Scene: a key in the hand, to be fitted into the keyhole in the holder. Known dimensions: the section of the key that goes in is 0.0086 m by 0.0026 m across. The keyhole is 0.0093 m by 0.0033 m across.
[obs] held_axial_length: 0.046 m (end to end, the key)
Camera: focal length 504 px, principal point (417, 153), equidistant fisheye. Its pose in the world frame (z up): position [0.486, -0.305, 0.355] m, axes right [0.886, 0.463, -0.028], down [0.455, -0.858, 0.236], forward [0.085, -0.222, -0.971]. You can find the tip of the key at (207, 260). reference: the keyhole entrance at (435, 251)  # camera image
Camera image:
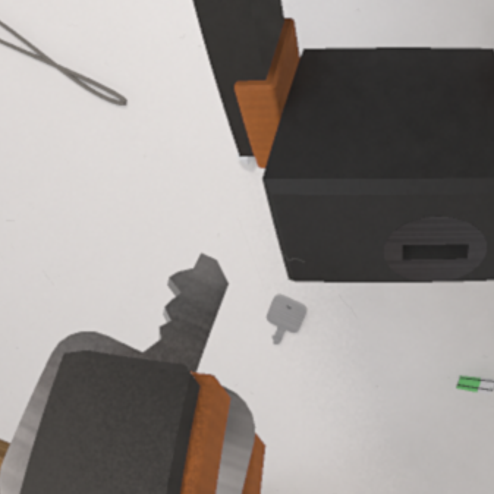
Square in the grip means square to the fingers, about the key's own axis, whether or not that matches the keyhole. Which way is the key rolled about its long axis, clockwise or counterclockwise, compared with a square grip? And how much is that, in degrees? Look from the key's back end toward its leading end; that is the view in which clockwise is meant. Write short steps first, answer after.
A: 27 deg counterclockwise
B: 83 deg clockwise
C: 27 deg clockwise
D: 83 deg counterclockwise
Across its leading end, its midline runs from (199, 257) to (215, 263)
Square in the fingers, that would run from (200, 259) to (215, 261)
So it's rolled about 27° clockwise
Answer: C
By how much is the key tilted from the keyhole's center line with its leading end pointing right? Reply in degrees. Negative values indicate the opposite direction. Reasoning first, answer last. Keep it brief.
Leading end at (207, 260)
10 mm back along its center line: (184, 315)
If it were straight, that would be at (191, 316)
The difference has a component of 7.6 px left
At about 6.94 px/mm, that's 7.6 / 6.94 = 1.1 mm
Its back end leans asin(1.1 / 10) = 6° that way, so its leading end points right
Answer: +6
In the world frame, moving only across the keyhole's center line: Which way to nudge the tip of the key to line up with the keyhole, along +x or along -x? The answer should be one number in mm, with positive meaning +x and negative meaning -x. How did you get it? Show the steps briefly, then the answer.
Move right ≈ 32.6 mm, along [0.95, 0.28, -0.15]
Move farther from the camera ≈ -8.9 mm, along [0.20, -0.89, -0.41]
x: 32.6 × 0.95 + -8.9 × 0.2 = 29.2 mm
Answer: +29.2
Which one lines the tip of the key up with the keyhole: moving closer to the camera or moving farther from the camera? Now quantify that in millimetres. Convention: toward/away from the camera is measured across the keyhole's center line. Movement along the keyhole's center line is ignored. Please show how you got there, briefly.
Leading end at (207, 260), keyhole at (435, 251)
Gap along the axis ≈ 0.7 mm
Pushed straight in, it lands at (208, 257)
Its miss has a component of 38.3 px farther from the camera
Scale that way ≈ 4.31 px/mm
Offset = 38.3 / 4.31 = 8.9 mm
Answer: 8.9 mm closer
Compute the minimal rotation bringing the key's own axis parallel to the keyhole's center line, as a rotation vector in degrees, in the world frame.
[-2, 5, 3]
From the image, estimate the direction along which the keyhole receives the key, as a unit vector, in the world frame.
[-0.25, 0.36, -0.90]
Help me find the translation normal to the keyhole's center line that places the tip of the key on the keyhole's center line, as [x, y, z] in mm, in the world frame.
[29.1, 17.0, -1.3]
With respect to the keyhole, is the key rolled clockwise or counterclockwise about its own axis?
Clockwise
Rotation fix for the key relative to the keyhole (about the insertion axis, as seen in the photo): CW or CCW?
CCW
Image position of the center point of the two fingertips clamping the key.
(176, 406)
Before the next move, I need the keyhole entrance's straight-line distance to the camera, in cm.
7.1 cm
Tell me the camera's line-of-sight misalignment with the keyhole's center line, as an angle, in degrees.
51
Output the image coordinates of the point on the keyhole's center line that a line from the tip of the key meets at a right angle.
(435, 255)
